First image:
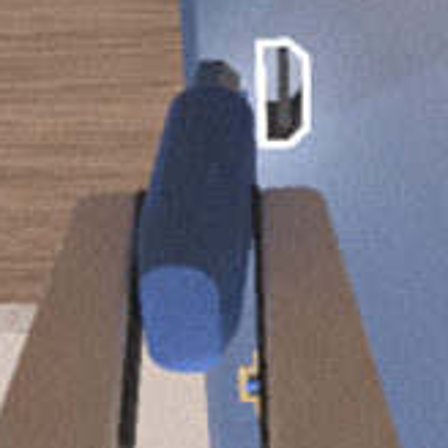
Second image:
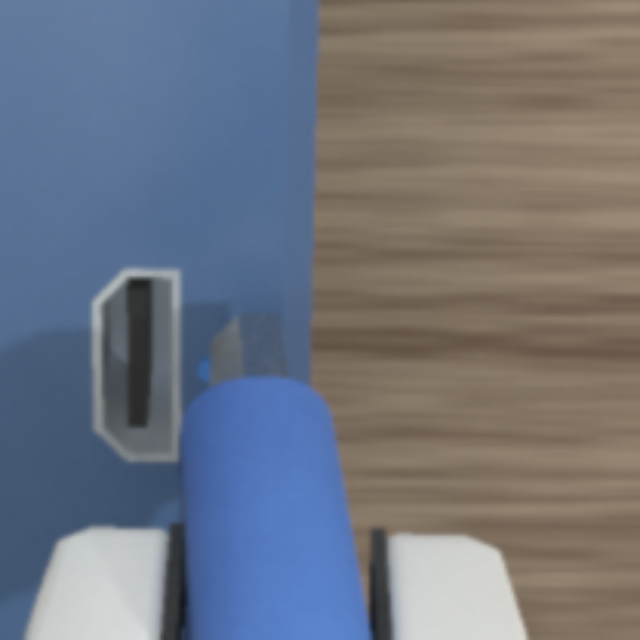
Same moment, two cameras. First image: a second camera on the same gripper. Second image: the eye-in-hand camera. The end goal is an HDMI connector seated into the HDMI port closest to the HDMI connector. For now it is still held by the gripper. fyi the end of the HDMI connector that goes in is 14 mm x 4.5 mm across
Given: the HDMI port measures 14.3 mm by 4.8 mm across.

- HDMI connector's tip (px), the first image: [222, 109]
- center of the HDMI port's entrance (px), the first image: [283, 94]
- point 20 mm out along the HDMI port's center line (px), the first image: [288, 199]
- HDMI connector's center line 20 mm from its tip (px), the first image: [202, 213]
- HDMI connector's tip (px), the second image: [243, 399]
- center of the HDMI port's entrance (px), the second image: [136, 366]
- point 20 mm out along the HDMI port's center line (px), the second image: [121, 571]
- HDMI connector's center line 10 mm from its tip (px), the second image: [256, 502]
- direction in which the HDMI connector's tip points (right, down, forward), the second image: [-0.08, -0.39, 0.92]
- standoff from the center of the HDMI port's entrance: 0.0031 m
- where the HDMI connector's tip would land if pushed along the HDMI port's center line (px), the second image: [243, 370]
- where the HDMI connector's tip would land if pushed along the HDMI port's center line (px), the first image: [222, 94]

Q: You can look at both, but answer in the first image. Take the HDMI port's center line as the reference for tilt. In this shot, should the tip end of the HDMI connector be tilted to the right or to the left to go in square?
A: It should be tilted to the left.

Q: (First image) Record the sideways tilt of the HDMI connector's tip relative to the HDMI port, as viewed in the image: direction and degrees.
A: Right, 5°

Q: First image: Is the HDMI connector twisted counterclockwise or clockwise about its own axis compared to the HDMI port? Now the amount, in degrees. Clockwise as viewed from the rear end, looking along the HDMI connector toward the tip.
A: 0 degrees

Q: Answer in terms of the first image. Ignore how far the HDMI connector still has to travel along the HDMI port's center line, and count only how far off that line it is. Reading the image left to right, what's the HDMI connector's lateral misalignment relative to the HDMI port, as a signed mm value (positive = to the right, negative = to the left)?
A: -7.2 mm

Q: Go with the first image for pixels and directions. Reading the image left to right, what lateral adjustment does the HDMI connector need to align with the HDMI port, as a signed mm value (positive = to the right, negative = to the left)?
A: +7.2 mm

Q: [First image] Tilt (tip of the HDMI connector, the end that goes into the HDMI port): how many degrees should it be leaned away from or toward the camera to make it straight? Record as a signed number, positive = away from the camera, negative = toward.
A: -2°

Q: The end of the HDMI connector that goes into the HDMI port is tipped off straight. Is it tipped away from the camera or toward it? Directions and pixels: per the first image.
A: away

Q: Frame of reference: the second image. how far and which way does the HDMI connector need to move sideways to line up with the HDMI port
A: 7.2 mm left

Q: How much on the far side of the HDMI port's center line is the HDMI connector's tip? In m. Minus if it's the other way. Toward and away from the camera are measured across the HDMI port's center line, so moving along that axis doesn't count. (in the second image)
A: 0.0000
